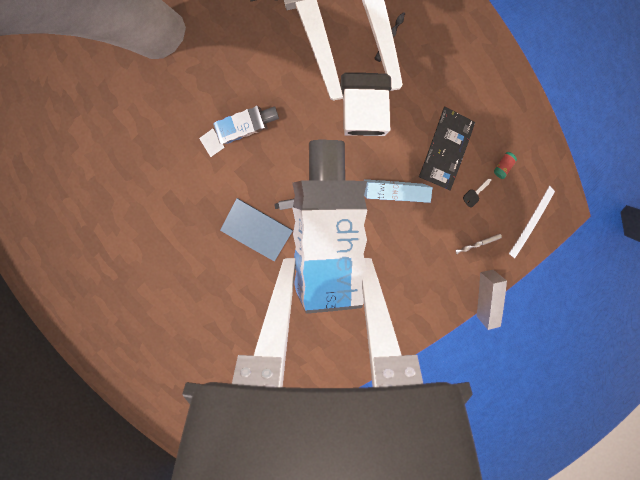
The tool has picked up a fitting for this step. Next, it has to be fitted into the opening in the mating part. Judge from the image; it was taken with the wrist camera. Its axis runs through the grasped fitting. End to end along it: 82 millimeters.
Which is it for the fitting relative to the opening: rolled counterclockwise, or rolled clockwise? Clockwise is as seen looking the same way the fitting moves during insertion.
clockwise
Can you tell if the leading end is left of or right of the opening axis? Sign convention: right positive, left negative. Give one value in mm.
-19.7
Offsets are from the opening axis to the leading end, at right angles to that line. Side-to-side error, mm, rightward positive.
-19.7 mm
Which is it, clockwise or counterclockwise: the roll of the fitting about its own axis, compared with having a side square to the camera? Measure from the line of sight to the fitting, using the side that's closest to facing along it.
clockwise
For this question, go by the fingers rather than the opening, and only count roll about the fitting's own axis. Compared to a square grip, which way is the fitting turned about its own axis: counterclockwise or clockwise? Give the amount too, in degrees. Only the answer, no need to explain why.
14° clockwise
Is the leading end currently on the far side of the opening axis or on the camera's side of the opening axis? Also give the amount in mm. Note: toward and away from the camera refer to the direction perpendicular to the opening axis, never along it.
Unclear from this view: somewhere between 7.0 mm to the camera's side and 4.0 mm to the far side. A closer look or another angle would help.
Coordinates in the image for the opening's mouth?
[366, 133]
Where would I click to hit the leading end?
[326, 141]
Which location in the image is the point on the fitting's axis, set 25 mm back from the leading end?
[327, 191]
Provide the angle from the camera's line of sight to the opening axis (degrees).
79
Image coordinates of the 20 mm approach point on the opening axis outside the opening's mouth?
[366, 172]
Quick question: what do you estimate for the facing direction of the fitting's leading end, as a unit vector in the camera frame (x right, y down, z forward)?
[-0.01, -0.99, -0.15]
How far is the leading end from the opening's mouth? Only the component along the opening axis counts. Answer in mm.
5.1 mm
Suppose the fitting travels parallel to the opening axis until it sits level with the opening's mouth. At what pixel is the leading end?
[326, 131]
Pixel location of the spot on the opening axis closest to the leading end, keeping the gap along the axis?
[366, 142]
